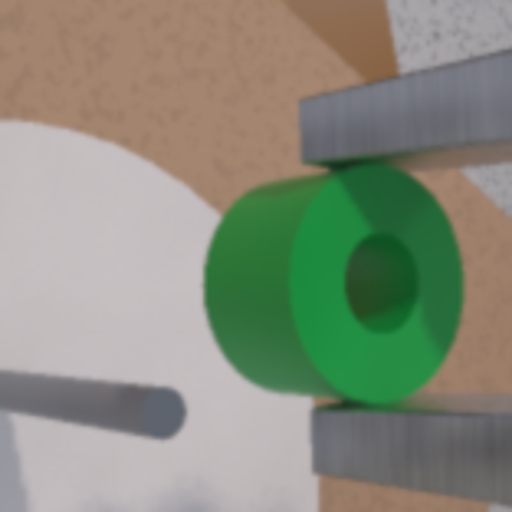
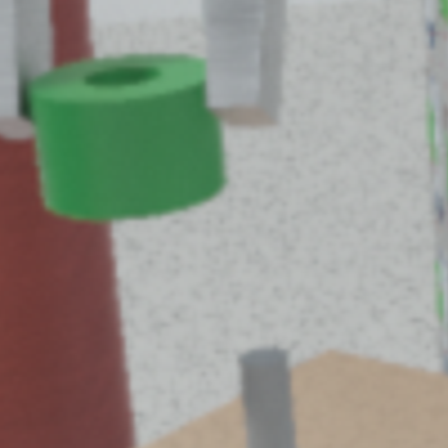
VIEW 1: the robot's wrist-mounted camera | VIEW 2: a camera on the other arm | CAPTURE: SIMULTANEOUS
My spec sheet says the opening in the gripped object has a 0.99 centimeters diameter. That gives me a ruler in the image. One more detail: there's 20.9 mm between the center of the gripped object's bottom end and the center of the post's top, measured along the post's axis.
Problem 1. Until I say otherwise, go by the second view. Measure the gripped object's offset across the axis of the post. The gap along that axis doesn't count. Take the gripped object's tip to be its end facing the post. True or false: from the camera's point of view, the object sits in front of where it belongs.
False

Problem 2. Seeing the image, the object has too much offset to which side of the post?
The left

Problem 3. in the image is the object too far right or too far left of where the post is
too far left

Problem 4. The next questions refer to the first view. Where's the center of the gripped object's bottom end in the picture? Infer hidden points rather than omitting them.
[290, 286]

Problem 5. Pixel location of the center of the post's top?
[164, 413]

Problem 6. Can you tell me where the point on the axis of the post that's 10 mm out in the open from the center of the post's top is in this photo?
[209, 420]

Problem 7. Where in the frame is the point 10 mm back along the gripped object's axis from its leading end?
[351, 284]

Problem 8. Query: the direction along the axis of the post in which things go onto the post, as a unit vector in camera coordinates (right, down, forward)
[-0.59, 0.03, 0.81]

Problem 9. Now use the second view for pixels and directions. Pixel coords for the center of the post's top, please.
[263, 356]

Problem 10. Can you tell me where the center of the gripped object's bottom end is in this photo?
[136, 192]

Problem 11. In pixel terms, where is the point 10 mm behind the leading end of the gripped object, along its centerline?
[127, 114]

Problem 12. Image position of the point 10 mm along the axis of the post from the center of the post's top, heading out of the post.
[256, 282]

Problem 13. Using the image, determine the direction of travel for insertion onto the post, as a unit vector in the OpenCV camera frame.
[0.08, 0.88, 0.47]

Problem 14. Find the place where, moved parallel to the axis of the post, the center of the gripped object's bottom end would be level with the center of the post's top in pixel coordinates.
[155, 348]

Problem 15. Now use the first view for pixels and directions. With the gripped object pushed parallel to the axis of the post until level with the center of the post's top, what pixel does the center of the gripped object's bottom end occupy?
[186, 290]
